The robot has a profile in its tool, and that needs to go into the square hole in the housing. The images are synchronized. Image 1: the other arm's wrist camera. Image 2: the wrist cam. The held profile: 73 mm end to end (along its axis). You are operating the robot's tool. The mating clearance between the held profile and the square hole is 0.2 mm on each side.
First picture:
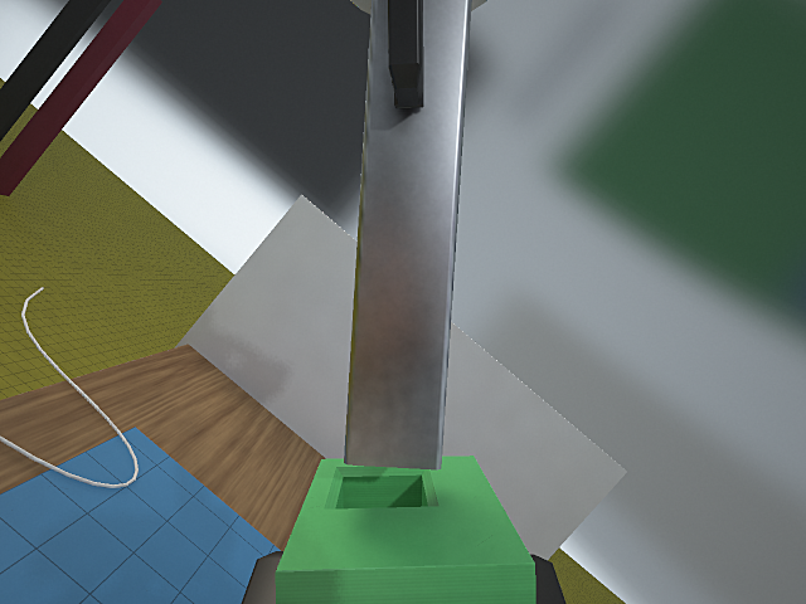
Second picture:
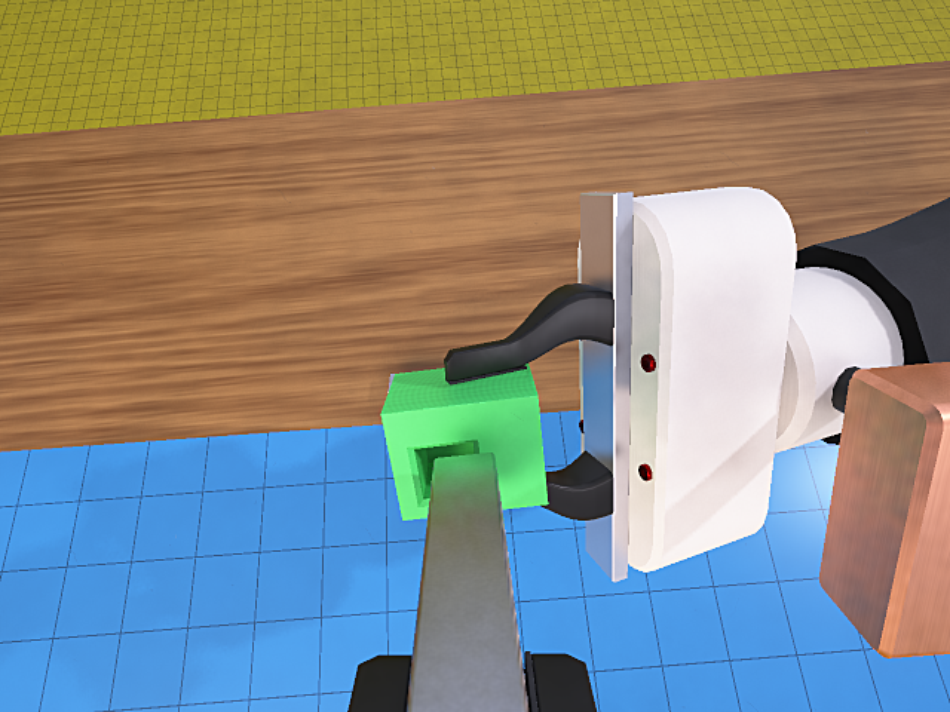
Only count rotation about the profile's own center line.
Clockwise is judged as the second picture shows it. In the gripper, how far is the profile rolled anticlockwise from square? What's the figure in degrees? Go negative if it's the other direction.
5.9
